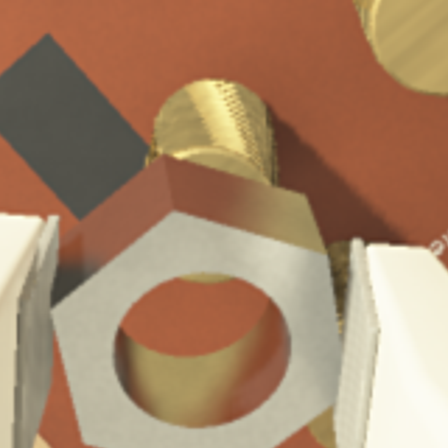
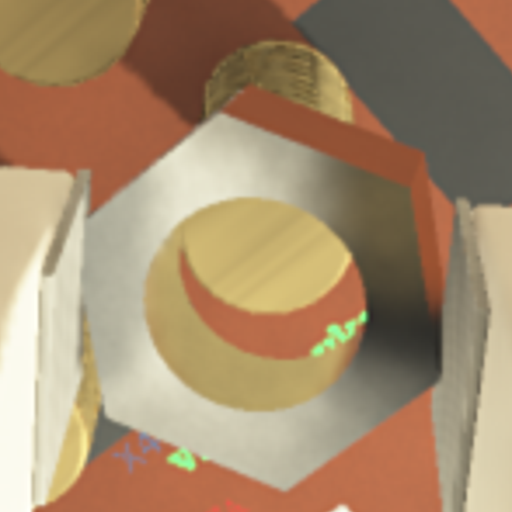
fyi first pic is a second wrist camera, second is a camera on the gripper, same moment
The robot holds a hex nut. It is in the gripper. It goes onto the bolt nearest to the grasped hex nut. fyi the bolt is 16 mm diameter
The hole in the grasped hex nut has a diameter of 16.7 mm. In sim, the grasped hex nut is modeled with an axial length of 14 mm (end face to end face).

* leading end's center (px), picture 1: (189, 285)
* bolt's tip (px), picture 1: (207, 217)
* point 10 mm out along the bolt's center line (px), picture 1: (204, 246)
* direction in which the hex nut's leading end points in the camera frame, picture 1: [-0.04, -0.46, 0.89]
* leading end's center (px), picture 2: (279, 261)
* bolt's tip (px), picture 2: (266, 235)
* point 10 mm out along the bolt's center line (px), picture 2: (263, 280)
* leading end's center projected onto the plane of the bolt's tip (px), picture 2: (283, 203)
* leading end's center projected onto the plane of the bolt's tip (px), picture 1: (193, 244)
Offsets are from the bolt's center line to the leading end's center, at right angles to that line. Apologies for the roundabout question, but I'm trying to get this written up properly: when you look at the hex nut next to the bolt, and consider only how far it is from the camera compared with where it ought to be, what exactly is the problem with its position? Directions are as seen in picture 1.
It's too far from the camera
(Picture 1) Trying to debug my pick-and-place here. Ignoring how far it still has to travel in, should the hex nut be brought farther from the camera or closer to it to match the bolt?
Closer
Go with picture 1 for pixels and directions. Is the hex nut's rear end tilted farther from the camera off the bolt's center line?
yes
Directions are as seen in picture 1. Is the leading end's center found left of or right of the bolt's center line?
left
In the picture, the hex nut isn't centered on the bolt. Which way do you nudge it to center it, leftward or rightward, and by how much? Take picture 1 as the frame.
Rightward, 1.2 mm
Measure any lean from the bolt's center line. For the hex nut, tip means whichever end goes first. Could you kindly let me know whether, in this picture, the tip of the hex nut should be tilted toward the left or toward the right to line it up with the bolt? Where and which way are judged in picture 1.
The tip should be tilted toward the right.
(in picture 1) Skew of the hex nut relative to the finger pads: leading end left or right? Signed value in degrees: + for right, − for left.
-8
